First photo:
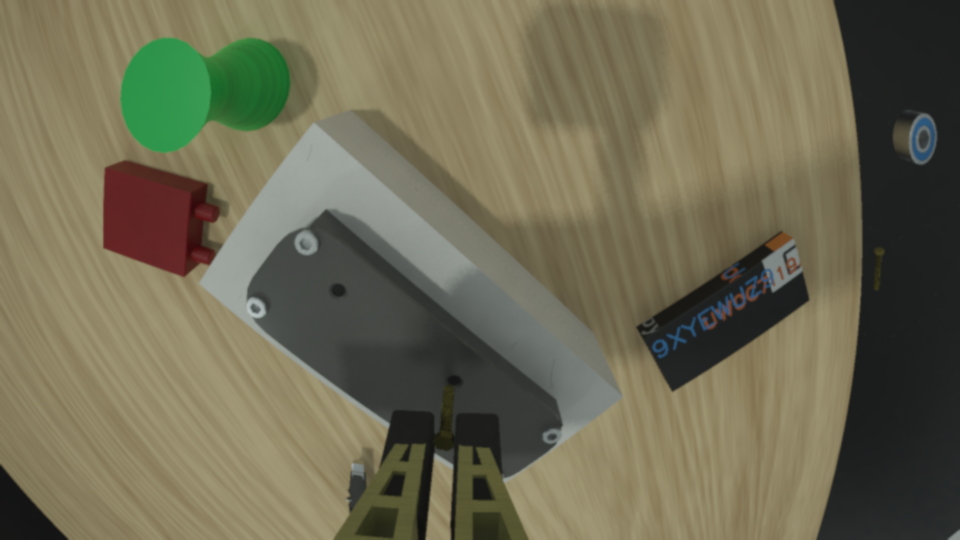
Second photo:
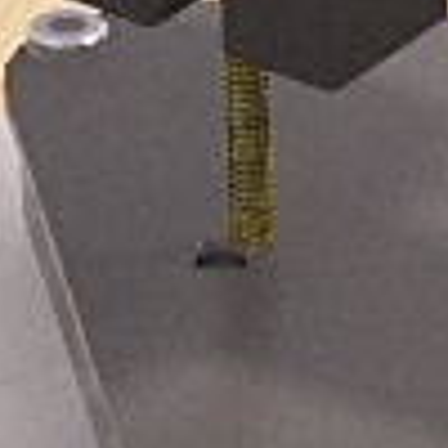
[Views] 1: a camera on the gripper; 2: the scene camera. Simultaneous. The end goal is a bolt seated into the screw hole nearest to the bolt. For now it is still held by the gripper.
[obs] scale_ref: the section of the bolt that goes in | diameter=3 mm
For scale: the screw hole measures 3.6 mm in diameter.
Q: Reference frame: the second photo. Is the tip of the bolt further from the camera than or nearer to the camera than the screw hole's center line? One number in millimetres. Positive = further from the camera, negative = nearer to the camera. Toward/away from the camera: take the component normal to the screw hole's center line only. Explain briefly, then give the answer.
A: The second photo: tip at [252, 241], screw hole at [220, 255]
The first photo: tip at [449, 388], screw hole at [454, 382]
Let g be the gap along the axis, d the offset away from the second photo's camera, and s the offset to the right in the second photo
s ≈ 2.2 mm
In the second photo it looks 0.9 mm out along the axis: 0.88 g + 0.47 d = 0.9
In the first photo it looks -1.3 mm across the axis (right is positive): 0.62 d - 0.78 s = -1.3
Solving: g = 0.7 mm, d = 0.7 mm
So: +0.7
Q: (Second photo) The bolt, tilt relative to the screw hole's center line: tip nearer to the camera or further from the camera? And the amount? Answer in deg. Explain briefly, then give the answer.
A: Tip at [252, 241]
10 mm back along its center line: [247, 113]
If it were straight, that would be at [248, 109]
The difference has a component of 4.0 px nearer to the camera
At about 6.72 px/mm, that's 4.0 / 6.72 = 0.6 mm
Its rear end leans asin(0.6 / 10) = 3° that way, so its tip points further from the camera
So: 3 deg further
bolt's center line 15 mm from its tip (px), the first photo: [446, 423]
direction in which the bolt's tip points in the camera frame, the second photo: [0.10, 0.89, 0.45]
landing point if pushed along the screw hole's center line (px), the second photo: [252, 250]
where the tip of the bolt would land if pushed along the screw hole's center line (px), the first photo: [449, 387]
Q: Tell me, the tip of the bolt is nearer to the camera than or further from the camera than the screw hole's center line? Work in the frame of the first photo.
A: further
